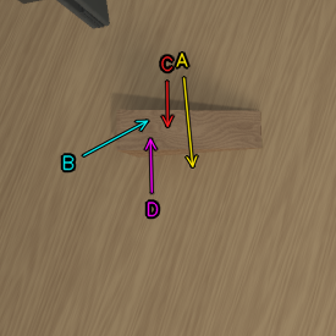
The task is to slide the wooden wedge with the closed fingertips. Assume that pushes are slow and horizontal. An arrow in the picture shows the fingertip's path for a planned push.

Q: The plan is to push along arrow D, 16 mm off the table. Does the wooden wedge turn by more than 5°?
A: Yes
